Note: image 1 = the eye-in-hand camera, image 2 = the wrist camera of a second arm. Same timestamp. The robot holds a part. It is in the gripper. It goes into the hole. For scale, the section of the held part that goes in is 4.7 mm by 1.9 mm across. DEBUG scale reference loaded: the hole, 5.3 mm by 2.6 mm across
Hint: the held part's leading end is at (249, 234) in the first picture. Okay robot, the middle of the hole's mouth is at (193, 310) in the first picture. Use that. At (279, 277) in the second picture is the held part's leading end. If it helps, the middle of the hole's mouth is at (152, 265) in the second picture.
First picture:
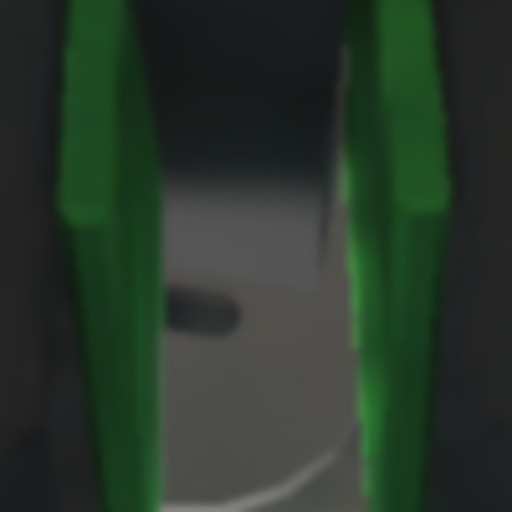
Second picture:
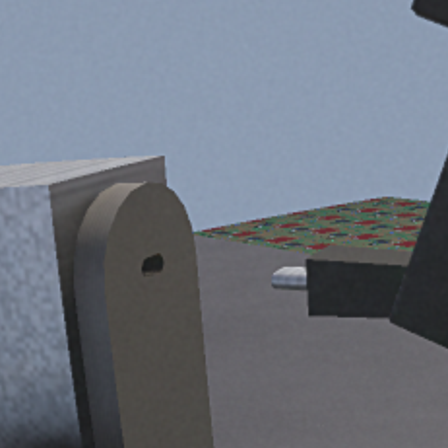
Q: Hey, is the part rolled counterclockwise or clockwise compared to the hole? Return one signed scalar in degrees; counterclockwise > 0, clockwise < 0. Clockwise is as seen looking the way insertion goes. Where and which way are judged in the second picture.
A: 1
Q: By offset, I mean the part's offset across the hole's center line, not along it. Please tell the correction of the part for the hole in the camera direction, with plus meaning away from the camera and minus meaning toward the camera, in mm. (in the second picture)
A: +3 mm
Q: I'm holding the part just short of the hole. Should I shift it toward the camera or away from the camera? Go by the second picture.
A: I should shift it away from the camera.
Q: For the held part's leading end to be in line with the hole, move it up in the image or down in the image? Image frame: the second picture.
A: Up
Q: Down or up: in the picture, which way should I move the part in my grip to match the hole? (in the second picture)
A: up
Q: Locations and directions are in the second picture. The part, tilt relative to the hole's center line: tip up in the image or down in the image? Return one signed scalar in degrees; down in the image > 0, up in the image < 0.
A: -1
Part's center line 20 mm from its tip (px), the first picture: (250, 109)
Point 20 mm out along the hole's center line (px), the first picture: (178, 224)
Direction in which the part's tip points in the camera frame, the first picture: [-0.03, 0.41, 0.91]
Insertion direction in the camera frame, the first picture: [-0.02, 0.41, 0.91]
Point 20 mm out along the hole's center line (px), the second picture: (298, 269)
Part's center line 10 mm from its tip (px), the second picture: (361, 281)
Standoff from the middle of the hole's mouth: 19 mm
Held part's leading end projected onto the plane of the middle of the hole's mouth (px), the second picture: (139, 274)
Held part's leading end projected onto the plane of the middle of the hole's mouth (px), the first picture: (253, 315)
